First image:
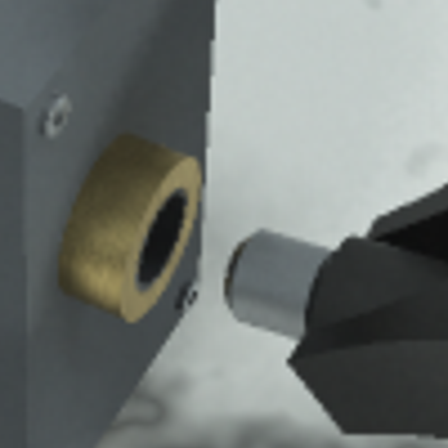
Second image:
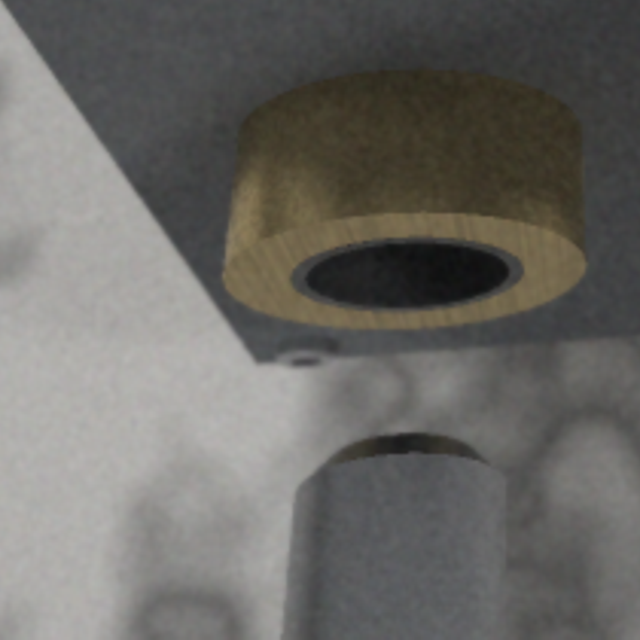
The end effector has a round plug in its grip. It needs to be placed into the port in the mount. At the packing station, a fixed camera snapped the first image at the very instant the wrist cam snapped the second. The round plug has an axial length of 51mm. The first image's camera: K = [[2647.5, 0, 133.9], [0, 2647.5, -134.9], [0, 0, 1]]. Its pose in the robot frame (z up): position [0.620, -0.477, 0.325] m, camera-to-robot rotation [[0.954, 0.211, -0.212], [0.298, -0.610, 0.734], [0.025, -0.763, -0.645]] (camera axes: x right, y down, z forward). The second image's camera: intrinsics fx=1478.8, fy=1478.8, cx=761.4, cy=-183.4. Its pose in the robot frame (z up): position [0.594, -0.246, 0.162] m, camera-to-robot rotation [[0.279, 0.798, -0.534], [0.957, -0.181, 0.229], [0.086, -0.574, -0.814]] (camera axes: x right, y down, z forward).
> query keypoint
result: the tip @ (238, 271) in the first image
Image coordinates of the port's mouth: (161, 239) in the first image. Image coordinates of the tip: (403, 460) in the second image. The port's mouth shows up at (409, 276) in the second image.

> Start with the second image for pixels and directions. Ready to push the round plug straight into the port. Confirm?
Not yet. Tilt the round plug's rear end 8° further from the camera, pivoting on its tip. Then push it straight in.
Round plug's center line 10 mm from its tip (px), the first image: (308, 292)
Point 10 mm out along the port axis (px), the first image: (230, 268)
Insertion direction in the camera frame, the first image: [-0.88, -0.32, 0.34]
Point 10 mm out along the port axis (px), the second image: (403, 439)
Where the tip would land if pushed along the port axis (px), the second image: (409, 276)
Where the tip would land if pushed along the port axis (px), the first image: (161, 239)
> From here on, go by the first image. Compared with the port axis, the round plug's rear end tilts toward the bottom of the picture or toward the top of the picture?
Up
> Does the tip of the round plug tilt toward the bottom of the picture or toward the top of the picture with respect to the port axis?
Down
